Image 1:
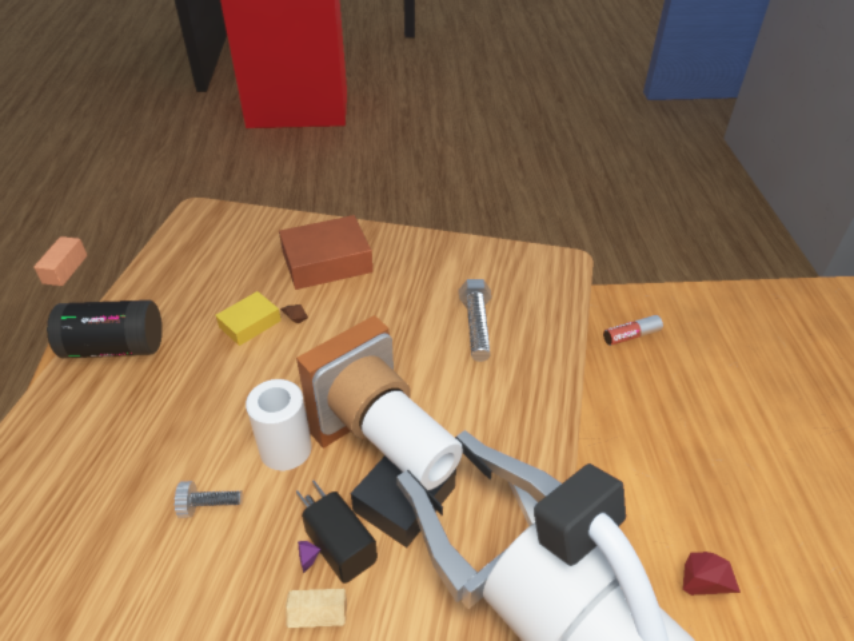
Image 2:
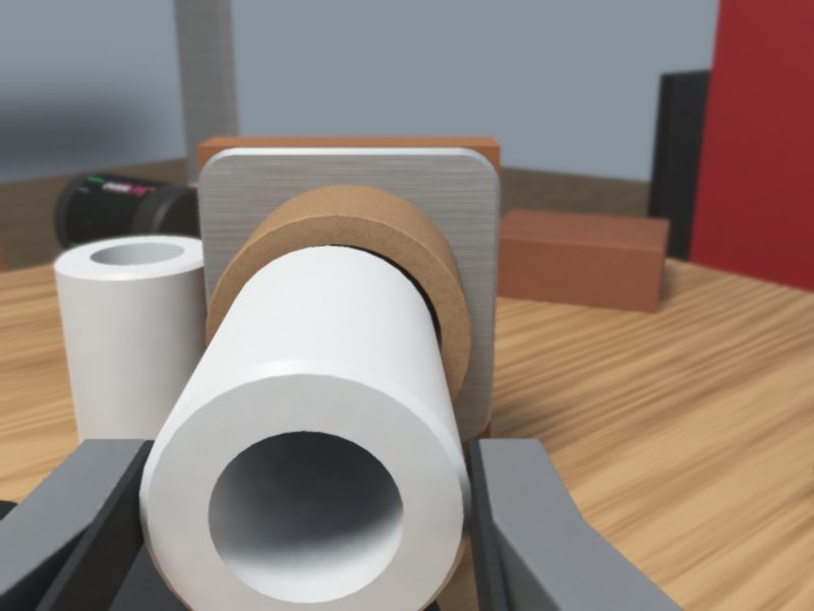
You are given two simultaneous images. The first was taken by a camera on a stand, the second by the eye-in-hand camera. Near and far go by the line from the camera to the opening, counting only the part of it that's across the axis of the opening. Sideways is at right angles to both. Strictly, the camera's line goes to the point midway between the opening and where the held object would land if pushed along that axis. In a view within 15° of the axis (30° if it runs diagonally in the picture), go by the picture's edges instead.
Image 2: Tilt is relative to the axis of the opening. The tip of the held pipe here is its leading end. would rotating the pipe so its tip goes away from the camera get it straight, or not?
no
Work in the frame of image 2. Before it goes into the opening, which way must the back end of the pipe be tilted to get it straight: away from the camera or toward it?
The back end must be tilted 1.9° away from the camera.
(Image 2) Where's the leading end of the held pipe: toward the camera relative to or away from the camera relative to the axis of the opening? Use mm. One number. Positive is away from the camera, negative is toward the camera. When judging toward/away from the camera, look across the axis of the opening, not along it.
-0.5
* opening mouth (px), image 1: (382, 410)
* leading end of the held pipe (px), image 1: (384, 414)
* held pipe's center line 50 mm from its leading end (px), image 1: (434, 460)
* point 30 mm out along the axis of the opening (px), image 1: (409, 438)
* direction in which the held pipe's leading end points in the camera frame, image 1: [-0.67, -0.51, 0.55]
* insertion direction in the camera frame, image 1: [-0.63, -0.54, 0.55]
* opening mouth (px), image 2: (338, 344)
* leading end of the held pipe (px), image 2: (330, 349)
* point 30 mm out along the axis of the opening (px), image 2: (323, 416)
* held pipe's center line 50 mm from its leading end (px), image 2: (310, 490)
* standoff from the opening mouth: 4.4 mm
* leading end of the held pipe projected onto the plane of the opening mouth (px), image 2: (332, 340)
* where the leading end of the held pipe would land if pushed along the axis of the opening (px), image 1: (380, 410)
